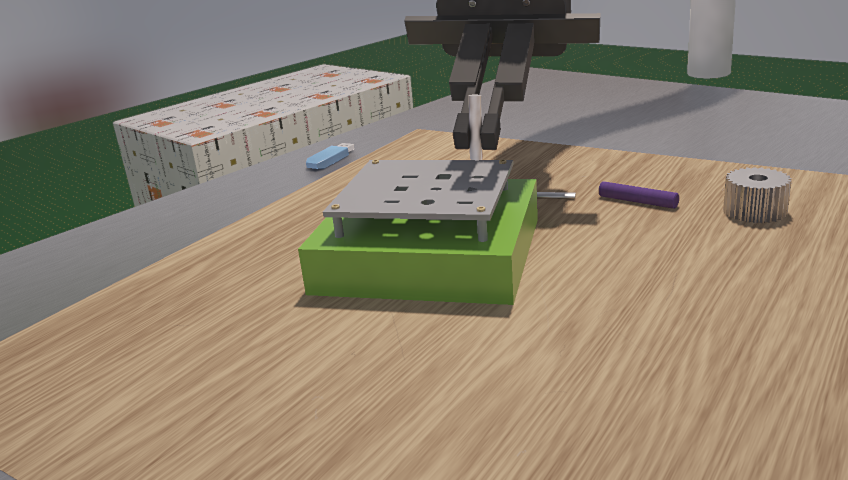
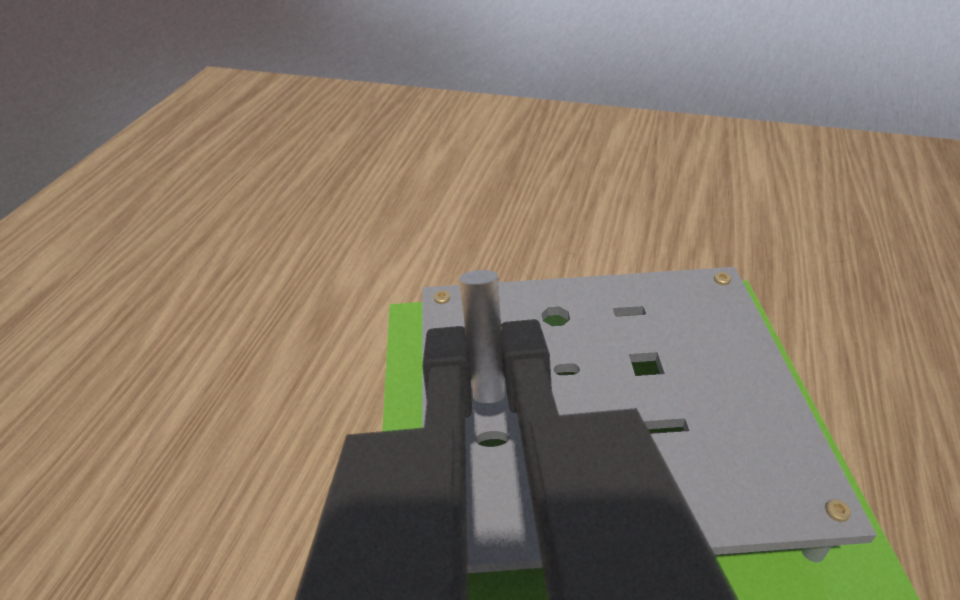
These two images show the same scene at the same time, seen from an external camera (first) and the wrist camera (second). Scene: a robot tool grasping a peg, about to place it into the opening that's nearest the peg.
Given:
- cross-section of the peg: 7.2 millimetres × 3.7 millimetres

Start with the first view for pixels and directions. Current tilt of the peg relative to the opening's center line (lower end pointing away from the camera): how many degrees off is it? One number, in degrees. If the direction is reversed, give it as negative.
-2
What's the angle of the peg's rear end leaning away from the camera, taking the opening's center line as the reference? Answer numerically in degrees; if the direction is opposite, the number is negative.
2
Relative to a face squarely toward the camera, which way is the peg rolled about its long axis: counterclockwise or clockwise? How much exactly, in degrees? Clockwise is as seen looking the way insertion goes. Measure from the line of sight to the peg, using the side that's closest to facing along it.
Hard to tell from this view: probably between 20 degrees clockwise and 17 degrees counterclockwise. I'd look again from closer, or from another side.
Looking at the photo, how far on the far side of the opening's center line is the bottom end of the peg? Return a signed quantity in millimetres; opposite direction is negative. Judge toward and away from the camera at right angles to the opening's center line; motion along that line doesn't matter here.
-3
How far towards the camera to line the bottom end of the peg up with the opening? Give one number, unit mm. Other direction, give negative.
-3
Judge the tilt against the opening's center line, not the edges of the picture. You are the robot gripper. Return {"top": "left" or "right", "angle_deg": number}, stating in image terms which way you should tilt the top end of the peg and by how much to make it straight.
{"top": "left", "angle_deg": 2}
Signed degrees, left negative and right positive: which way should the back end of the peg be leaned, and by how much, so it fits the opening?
-2°
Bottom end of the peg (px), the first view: (476, 159)
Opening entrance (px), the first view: (477, 177)
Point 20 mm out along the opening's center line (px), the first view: (475, 143)
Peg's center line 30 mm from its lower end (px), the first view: (475, 106)
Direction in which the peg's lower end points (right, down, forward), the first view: [0.04, 0.92, 0.39]
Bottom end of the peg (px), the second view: (489, 396)
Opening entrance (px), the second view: (492, 438)
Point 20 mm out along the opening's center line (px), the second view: (490, 381)
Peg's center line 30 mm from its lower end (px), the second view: (480, 301)
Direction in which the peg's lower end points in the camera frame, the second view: [0.06, 0.70, 0.71]
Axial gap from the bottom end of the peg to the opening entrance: 12 mm
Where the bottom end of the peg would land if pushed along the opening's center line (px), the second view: (490, 428)
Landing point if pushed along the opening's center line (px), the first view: (477, 178)
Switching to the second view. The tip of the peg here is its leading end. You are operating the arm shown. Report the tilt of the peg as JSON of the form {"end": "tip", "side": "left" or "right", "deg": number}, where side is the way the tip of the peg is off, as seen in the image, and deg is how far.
{"end": "tip", "side": "right", "deg": 2}
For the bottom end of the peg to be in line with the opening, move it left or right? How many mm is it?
0 mm
